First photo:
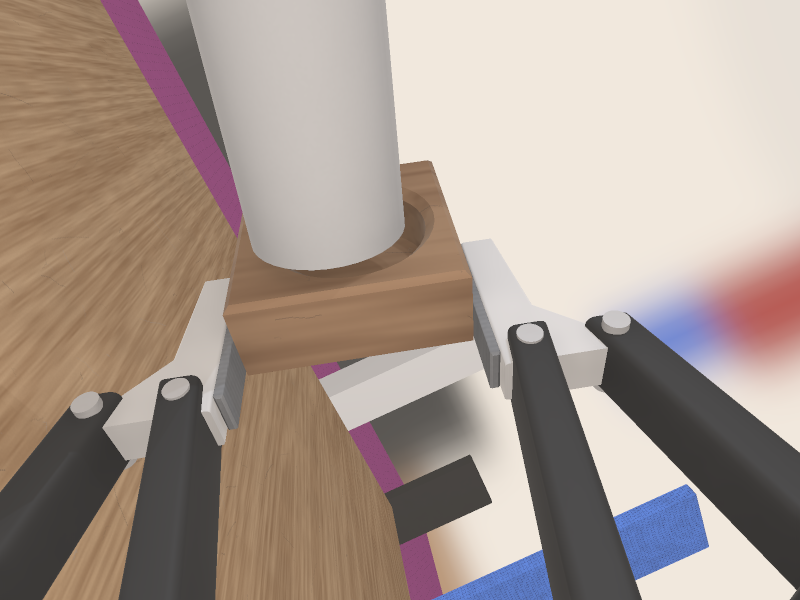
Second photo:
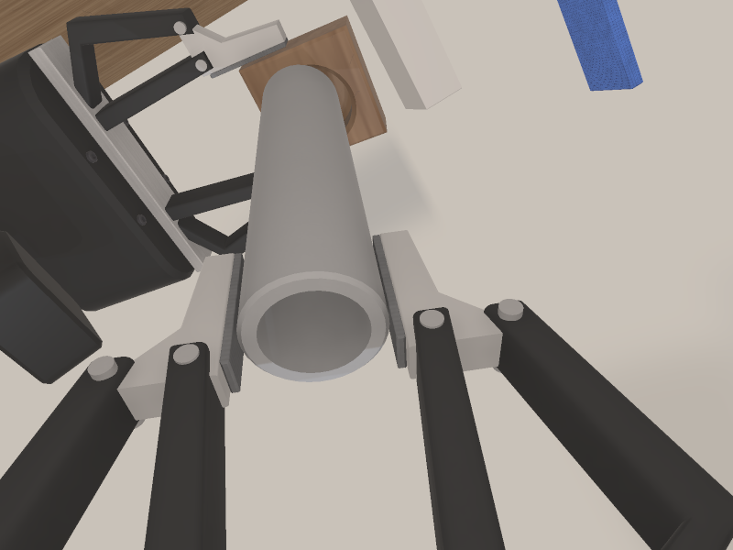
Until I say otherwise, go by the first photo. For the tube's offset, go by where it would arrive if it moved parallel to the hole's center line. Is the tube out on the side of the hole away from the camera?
No
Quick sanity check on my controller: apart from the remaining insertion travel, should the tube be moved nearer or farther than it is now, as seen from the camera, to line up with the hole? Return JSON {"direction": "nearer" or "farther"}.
{"direction": "farther"}
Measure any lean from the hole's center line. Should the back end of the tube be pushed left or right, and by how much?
Left, 2°
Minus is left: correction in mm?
4.6 mm
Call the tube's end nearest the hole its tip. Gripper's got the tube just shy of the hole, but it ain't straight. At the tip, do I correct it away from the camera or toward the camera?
Away
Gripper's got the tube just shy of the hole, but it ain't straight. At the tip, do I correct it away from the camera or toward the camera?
Away
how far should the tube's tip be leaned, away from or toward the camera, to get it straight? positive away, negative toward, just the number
+6°
